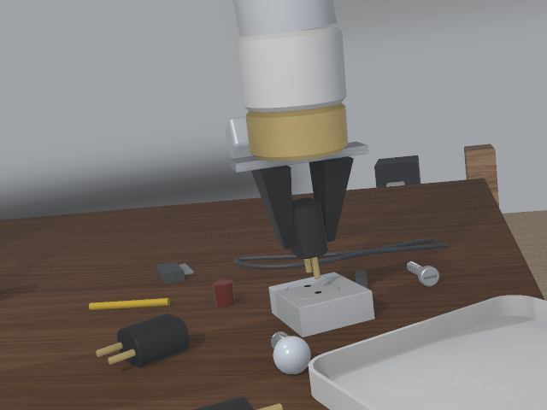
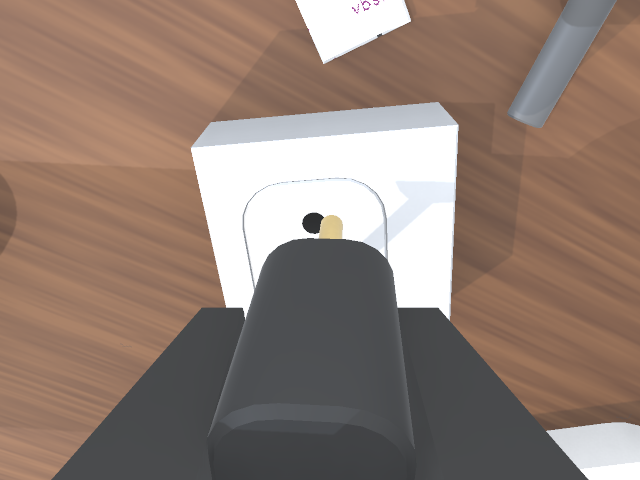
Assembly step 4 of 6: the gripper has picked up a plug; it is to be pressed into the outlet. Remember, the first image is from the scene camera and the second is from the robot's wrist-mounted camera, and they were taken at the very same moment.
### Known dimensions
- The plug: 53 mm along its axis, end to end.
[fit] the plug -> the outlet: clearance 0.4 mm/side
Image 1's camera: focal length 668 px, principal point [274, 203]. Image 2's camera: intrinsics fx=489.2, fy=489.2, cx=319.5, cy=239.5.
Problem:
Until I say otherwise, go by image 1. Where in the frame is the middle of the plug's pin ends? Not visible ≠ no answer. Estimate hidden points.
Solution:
[313, 275]
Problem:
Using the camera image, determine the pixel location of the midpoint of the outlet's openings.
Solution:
[312, 289]
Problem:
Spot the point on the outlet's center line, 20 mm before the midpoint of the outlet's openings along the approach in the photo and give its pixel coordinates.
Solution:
[309, 261]
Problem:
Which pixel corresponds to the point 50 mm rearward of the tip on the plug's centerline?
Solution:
[301, 207]
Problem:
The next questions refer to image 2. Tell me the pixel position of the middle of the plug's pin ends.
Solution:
[331, 264]
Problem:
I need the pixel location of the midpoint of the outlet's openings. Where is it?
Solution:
[318, 260]
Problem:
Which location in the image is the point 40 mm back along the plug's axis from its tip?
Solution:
[318, 420]
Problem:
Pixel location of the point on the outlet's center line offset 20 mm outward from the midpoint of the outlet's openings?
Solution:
[316, 314]
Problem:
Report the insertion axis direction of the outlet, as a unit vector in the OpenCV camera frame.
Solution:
[0.01, -0.47, 0.88]
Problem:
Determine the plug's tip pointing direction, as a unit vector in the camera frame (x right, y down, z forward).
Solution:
[0.07, -0.48, 0.88]
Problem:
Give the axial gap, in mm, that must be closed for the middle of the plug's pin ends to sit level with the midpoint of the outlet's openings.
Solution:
8.6 mm
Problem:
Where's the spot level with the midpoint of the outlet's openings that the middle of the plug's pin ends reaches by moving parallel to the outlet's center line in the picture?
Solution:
[330, 244]
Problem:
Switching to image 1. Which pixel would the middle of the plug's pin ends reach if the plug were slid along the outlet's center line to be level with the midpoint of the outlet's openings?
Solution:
[314, 286]
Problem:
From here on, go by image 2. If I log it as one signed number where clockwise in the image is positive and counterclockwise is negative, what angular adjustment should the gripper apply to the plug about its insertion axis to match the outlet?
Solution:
-5°
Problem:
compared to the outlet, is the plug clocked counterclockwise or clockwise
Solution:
clockwise
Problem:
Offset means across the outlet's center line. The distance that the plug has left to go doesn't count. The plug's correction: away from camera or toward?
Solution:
Away from the camera.
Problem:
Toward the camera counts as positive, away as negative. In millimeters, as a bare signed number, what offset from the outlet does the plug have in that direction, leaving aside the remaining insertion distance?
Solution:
4.1
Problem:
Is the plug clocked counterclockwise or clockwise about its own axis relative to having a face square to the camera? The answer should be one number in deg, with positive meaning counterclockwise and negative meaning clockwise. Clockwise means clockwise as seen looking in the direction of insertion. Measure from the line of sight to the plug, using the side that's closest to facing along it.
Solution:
4
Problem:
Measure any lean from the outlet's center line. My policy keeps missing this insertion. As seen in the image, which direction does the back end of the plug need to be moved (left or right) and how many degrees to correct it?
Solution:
Right, 3 degrees
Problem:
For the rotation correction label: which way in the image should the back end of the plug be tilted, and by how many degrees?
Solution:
Right, 3°
